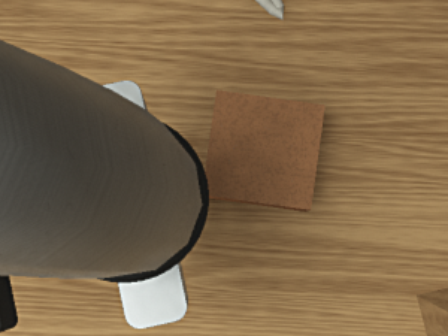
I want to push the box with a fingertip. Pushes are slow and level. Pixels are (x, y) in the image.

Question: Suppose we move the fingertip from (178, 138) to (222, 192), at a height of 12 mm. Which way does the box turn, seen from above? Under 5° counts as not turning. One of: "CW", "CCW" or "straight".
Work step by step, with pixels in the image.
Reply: In the image, it goes mostly down.
The center of mass is at (261, 152).
The push's line passes left of the center of mass.
Pushing down, left of the center of mass, turns it counterclockwise.
Answer: CCW
